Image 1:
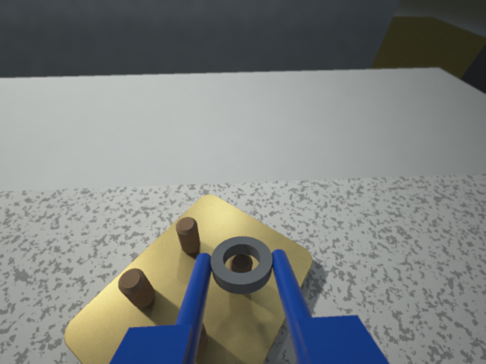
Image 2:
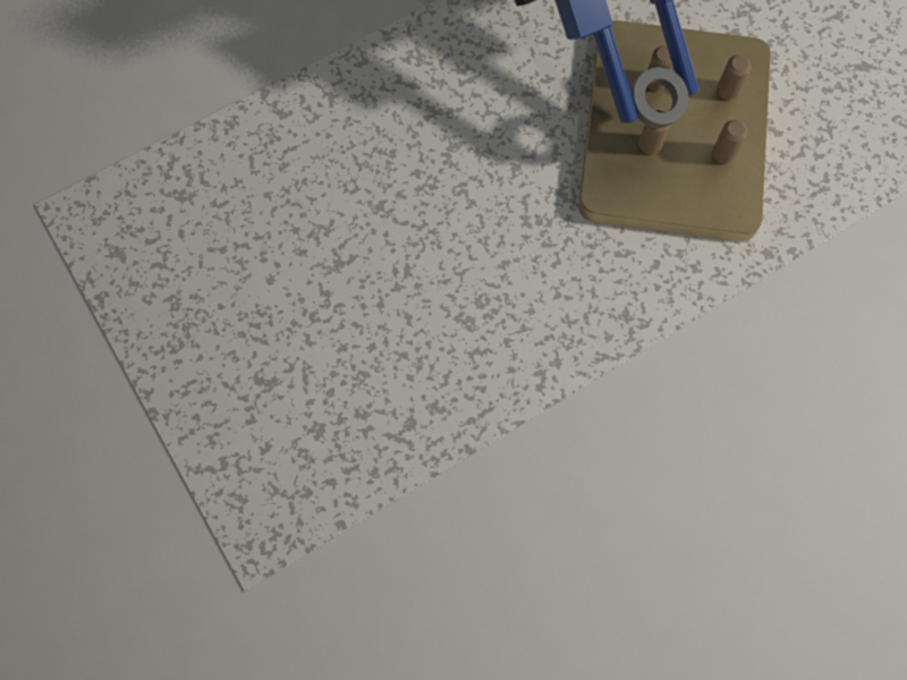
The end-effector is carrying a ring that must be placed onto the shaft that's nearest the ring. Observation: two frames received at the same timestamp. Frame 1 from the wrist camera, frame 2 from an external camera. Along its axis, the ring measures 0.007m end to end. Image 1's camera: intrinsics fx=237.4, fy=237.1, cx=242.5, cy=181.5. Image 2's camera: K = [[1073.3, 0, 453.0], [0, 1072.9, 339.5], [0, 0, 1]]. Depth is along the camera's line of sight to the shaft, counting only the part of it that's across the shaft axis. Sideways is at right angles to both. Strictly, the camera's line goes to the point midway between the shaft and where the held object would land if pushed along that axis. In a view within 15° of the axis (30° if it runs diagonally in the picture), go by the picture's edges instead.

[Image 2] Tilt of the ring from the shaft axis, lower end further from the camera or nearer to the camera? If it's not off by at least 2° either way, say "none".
Further

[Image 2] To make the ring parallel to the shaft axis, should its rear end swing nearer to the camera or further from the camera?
Further

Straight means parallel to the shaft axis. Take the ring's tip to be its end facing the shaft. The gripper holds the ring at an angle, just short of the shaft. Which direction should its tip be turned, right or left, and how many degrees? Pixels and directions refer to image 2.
Right, 16 degrees

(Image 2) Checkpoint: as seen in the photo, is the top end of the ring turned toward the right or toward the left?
right

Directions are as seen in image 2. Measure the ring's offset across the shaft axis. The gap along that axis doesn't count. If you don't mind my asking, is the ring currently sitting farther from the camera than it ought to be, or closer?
farther

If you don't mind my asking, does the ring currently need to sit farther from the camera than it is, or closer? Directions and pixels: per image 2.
closer

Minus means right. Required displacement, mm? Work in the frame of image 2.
-4.9 mm

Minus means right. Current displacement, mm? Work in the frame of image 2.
4.9 mm
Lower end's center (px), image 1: (241, 267)
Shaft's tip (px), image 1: (241, 261)
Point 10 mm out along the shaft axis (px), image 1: (242, 252)
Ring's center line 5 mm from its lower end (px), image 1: (241, 260)
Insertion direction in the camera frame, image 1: [-0.05, 0.68, 0.73]
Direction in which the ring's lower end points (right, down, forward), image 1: [0.03, 0.86, 0.50]
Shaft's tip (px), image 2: (659, 118)
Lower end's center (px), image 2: (655, 100)
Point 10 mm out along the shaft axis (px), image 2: (663, 108)
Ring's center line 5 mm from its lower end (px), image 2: (659, 97)
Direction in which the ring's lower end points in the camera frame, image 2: [-0.21, 0.09, 0.97]
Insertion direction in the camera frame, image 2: [-0.01, 0.33, 0.94]
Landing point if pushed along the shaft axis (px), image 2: (653, 108)
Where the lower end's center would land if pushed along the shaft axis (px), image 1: (241, 273)
